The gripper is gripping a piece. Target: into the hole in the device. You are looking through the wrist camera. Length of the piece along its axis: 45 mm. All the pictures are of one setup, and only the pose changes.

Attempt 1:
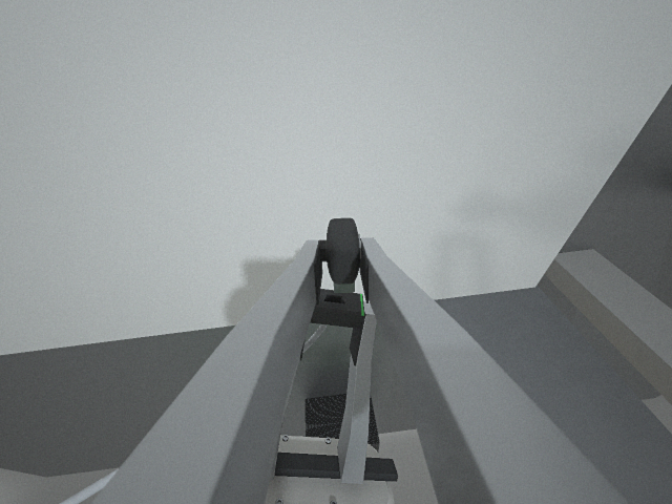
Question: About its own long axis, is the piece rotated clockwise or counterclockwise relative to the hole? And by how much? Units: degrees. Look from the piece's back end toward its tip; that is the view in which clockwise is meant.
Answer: 0°

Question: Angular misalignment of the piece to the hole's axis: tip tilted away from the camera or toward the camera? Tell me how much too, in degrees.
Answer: Toward, 4°

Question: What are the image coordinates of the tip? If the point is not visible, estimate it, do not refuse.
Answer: (344, 290)

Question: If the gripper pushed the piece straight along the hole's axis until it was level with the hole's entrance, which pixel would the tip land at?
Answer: (341, 299)

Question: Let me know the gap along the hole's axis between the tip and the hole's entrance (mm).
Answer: 8.9 mm

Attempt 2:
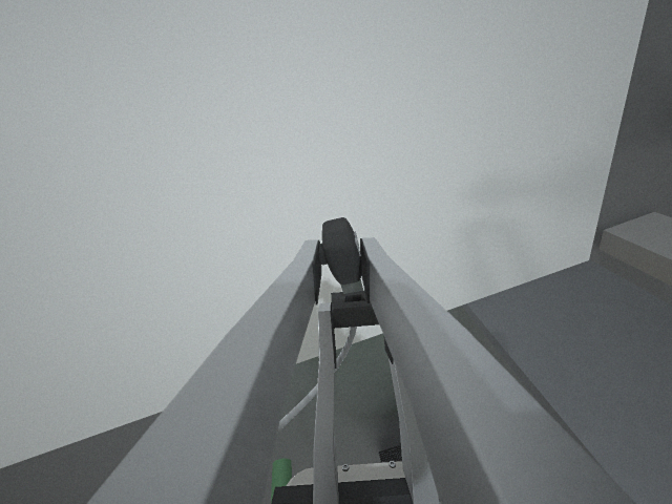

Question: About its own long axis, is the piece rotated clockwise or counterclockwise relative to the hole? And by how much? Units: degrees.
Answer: Clockwise, 3°

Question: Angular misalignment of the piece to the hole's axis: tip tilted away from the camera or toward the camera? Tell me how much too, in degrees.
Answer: Away, 1°

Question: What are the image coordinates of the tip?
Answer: (353, 289)

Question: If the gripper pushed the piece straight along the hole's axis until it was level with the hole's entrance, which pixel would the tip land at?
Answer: (353, 300)

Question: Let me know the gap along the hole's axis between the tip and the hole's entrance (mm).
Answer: 9.4 mm

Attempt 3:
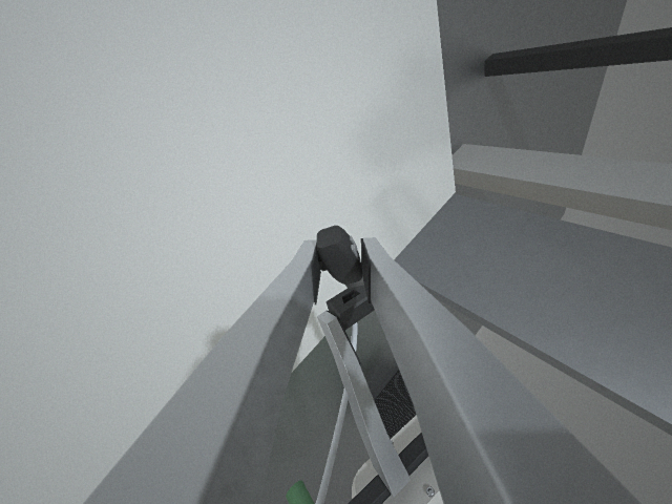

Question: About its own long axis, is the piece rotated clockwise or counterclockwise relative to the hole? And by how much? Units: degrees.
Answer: Clockwise, 33°

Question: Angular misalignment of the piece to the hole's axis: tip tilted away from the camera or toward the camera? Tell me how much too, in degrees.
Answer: Away, 8°

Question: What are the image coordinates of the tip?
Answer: (357, 283)

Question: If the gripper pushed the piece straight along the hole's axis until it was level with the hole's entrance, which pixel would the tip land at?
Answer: (359, 296)

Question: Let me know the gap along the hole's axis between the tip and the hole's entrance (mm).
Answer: 12.4 mm

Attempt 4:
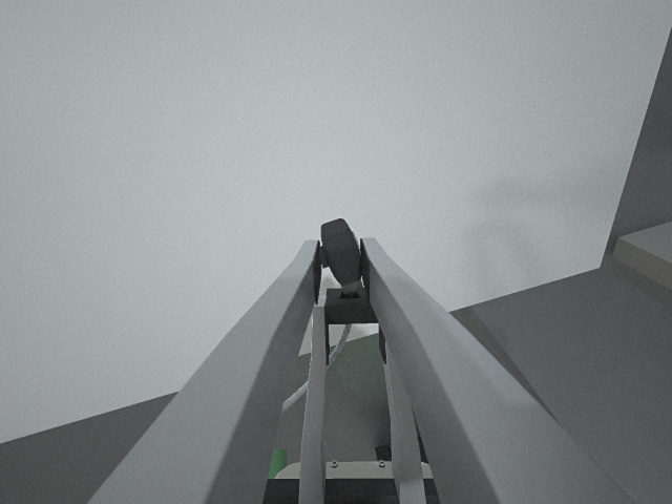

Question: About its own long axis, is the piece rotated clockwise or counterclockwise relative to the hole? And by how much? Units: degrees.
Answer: Counterclockwise, 11°

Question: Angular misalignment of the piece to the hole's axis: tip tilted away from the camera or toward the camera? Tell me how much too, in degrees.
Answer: Away, 3°

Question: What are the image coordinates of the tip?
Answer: (352, 288)

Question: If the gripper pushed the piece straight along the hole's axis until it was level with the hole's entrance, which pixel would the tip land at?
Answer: (352, 294)

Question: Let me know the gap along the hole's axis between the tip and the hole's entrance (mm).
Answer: 4.9 mm

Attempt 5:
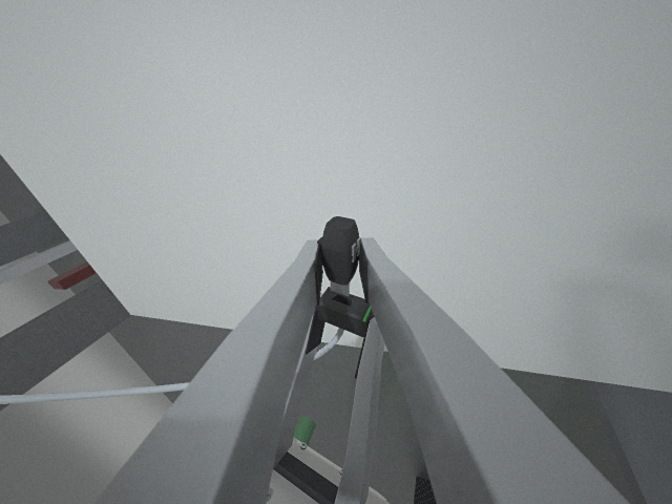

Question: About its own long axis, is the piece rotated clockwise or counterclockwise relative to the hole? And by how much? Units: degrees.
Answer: 0°

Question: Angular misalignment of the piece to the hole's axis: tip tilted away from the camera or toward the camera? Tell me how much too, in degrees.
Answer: Toward, 3°

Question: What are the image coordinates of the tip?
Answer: (341, 291)

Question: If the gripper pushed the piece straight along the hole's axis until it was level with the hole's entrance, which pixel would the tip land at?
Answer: (341, 301)

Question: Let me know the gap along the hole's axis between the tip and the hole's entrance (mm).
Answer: 8.8 mm

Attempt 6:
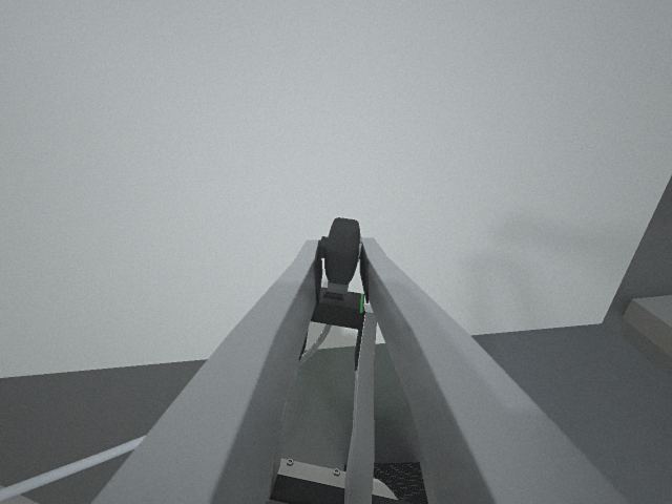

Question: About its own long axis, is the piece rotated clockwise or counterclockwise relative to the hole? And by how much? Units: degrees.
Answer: 0°

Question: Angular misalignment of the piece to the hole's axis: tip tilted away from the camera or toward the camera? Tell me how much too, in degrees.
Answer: Away, 2°

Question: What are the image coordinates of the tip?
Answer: (337, 290)

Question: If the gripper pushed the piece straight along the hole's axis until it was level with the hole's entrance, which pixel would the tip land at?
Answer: (336, 298)

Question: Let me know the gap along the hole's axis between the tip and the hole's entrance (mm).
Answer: 6.5 mm

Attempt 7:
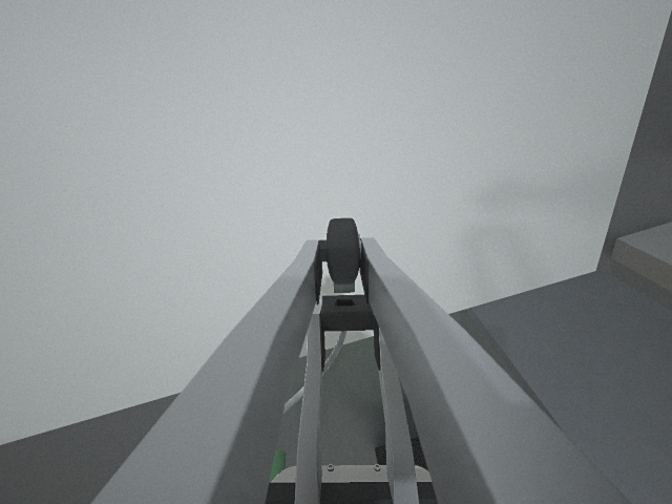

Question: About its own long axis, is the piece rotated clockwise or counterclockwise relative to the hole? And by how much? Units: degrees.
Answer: 0°

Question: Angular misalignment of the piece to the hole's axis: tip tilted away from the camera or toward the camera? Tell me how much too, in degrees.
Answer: 0°

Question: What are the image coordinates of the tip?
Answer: (344, 290)

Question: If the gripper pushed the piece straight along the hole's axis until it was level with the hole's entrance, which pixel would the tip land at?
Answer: (344, 302)

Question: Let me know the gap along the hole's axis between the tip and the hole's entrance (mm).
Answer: 10.4 mm

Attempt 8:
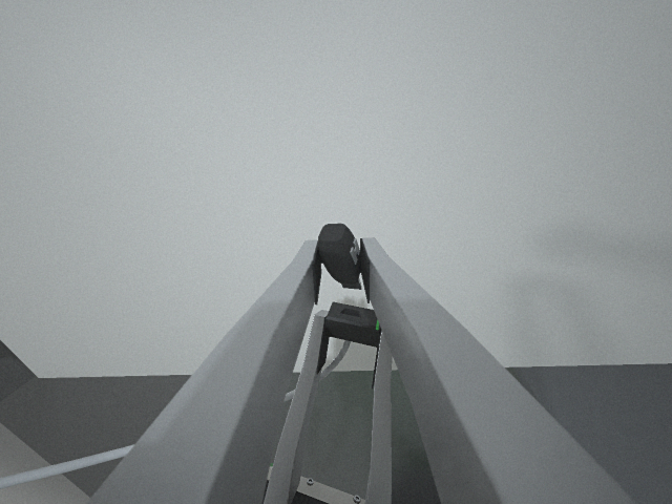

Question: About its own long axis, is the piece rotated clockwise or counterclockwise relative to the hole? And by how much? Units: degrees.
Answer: Clockwise, 5°

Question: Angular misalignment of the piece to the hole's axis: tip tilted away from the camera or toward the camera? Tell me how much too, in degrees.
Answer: Away, 17°

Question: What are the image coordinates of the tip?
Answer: (353, 285)

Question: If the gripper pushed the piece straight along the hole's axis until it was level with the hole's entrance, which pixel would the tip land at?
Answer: (351, 309)

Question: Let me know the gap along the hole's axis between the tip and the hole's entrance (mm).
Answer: 18.9 mm
